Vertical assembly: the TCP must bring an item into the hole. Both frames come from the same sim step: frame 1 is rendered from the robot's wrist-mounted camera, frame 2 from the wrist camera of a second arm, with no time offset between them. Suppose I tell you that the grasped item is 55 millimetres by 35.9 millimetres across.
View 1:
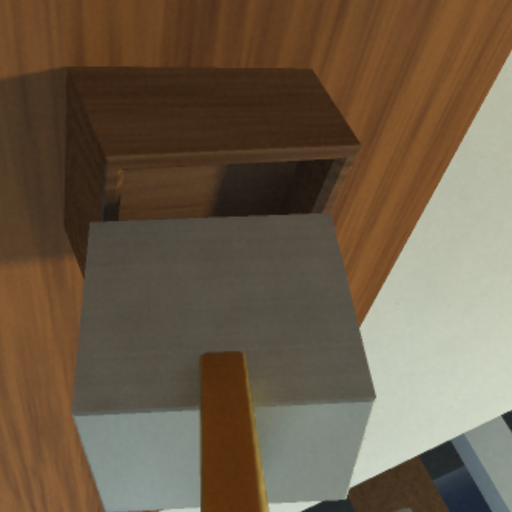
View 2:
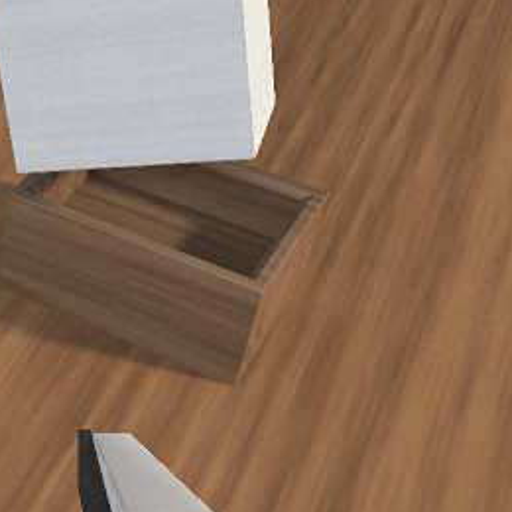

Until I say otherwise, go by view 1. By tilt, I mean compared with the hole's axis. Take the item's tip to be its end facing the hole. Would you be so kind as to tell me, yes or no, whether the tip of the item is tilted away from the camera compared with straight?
Yes
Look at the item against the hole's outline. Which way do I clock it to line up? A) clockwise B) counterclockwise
A
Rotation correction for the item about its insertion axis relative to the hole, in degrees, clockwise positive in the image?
+13
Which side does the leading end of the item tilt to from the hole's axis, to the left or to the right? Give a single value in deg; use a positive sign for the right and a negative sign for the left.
+14
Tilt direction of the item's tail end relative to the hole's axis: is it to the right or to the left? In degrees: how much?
14° left
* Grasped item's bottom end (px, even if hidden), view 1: (213, 279)
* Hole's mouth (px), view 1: (222, 230)
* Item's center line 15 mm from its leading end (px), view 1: (216, 321)
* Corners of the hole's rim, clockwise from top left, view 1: (126, 176), (337, 164), (291, 269), (113, 292)
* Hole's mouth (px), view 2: (169, 192)
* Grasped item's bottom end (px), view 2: (147, 139)
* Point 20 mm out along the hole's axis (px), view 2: (184, 123)
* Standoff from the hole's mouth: 14 mm
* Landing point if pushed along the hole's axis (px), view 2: (138, 186)
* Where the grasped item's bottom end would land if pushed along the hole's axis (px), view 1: (194, 239)
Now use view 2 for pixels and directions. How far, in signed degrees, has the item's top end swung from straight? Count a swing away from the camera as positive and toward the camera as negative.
+12°
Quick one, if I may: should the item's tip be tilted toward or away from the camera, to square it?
Away
